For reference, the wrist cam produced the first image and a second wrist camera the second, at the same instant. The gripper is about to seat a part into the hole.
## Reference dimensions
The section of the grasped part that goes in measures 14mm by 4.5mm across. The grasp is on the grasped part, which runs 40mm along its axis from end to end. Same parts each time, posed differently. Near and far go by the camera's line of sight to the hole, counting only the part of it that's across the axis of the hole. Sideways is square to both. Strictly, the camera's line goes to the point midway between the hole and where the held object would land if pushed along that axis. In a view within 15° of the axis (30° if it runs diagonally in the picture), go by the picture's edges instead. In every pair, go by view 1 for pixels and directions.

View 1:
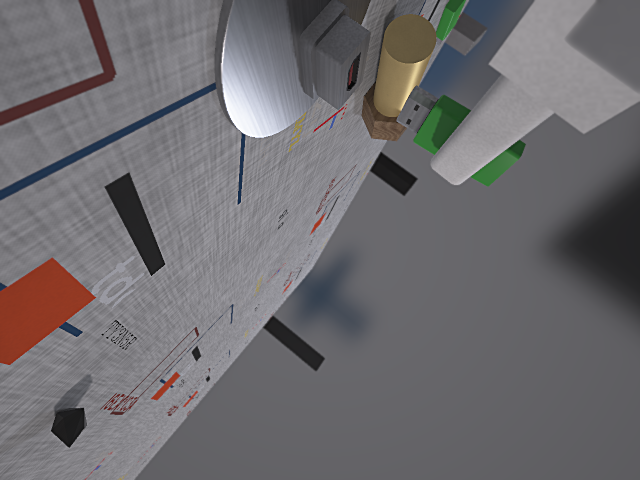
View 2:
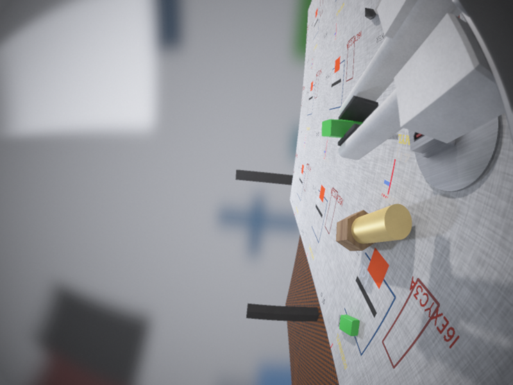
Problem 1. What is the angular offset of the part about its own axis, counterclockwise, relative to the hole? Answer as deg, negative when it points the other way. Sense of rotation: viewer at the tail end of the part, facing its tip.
-22
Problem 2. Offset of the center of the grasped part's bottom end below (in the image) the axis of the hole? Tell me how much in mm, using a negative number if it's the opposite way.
-2
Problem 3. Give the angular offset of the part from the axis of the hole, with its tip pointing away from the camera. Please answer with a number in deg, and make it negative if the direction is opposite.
-2
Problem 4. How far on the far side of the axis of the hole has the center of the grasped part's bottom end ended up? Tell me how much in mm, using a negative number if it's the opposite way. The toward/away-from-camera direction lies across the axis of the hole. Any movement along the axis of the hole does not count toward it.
6
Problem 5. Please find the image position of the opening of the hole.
[352, 75]
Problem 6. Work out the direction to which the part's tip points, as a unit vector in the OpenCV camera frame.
[-0.83, -0.55, 0.09]

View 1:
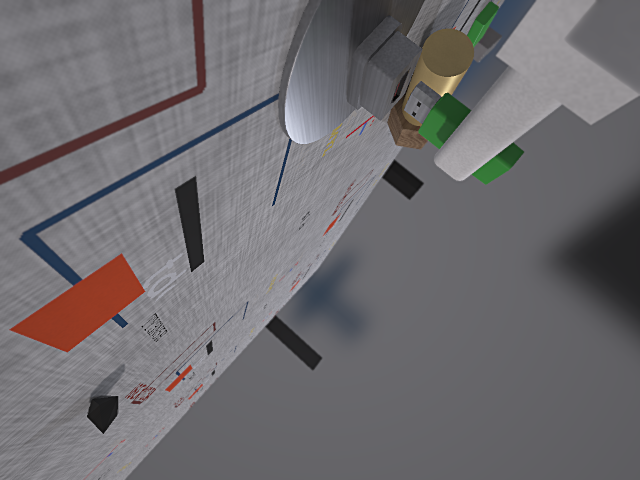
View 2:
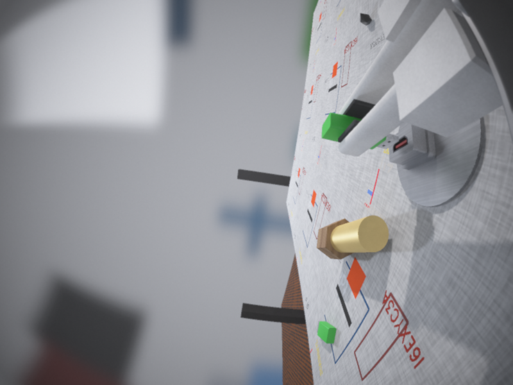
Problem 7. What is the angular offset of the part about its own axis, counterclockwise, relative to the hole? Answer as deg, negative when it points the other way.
0
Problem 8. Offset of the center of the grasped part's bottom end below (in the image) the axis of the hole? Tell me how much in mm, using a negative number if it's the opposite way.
0
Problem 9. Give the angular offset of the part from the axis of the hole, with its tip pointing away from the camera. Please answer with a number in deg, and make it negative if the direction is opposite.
0
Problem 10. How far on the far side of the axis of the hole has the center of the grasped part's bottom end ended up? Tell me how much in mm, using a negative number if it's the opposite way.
0
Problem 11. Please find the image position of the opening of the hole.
[399, 88]
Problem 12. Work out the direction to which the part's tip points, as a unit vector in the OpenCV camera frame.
[-0.75, -0.65, 0.10]

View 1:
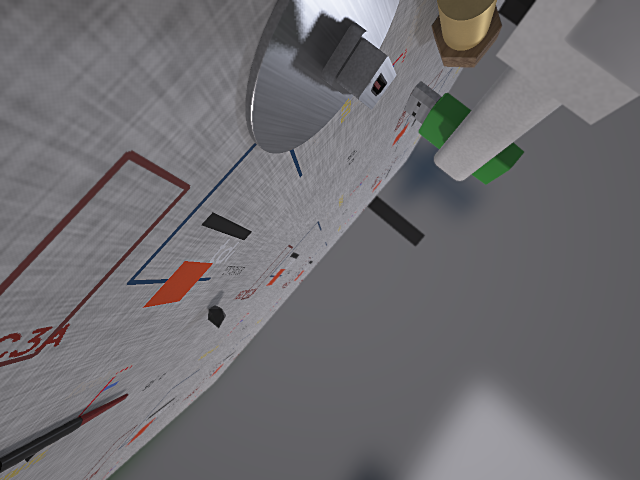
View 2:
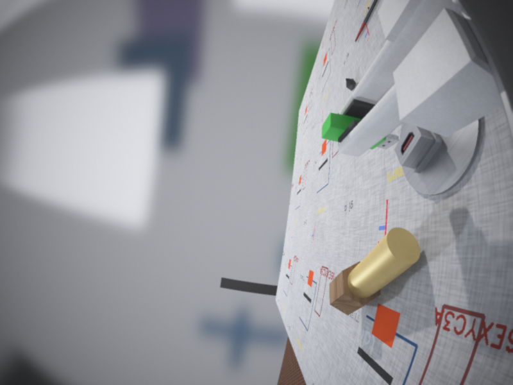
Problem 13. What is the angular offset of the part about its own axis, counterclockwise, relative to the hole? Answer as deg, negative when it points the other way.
-29
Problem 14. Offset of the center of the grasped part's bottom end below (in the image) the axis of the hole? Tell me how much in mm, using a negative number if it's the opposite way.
-3
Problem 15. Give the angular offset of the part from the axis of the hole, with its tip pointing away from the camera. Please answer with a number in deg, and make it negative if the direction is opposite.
0
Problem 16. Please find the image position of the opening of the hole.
[378, 86]
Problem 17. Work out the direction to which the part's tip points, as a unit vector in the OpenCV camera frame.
[-0.76, -0.65, 0.10]

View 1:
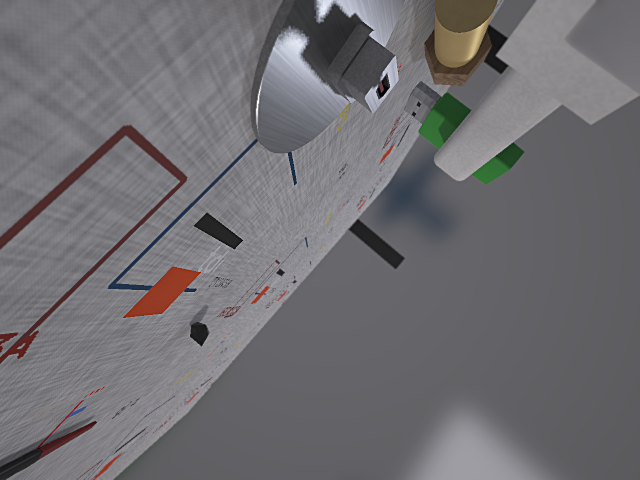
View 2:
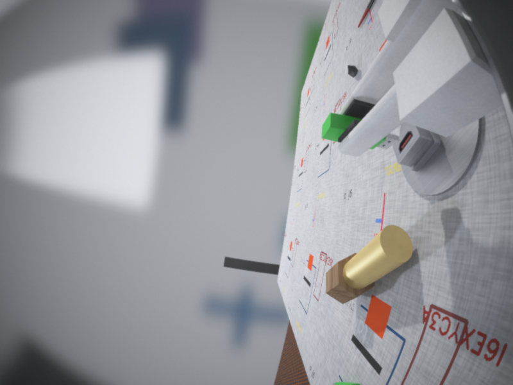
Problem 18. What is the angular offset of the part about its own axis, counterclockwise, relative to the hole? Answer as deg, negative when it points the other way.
-23
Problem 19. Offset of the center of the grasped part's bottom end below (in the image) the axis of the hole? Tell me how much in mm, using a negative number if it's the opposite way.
-3
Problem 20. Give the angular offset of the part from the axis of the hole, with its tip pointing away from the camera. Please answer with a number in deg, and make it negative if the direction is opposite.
0
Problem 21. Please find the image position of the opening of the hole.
[383, 88]
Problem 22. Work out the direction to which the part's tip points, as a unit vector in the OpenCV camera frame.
[-0.76, -0.65, 0.10]

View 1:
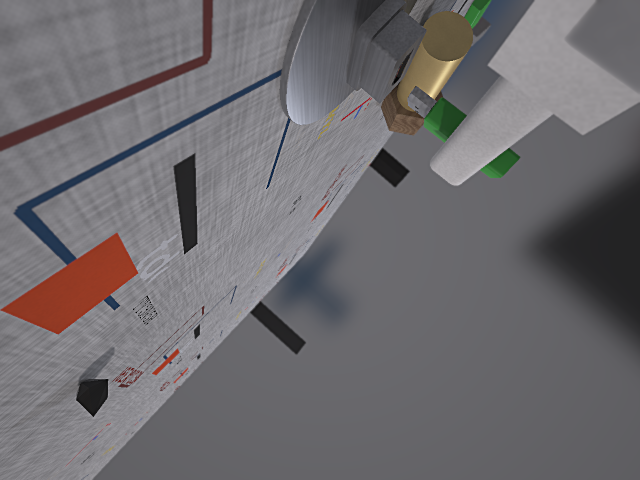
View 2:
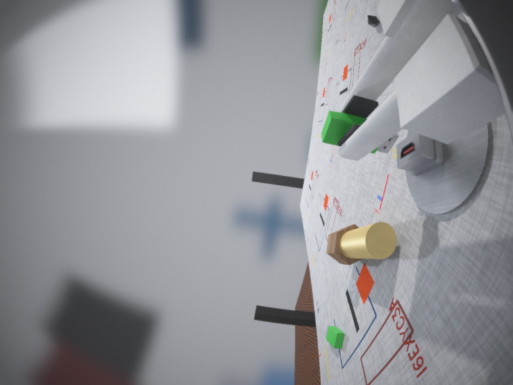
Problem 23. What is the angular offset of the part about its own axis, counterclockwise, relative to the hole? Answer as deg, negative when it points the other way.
25
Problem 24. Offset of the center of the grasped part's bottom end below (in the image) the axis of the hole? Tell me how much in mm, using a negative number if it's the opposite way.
4
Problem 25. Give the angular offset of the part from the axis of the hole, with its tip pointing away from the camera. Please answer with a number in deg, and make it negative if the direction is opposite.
3
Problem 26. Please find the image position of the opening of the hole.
[400, 70]
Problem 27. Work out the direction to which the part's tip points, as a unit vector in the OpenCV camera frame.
[-0.76, -0.65, 0.10]
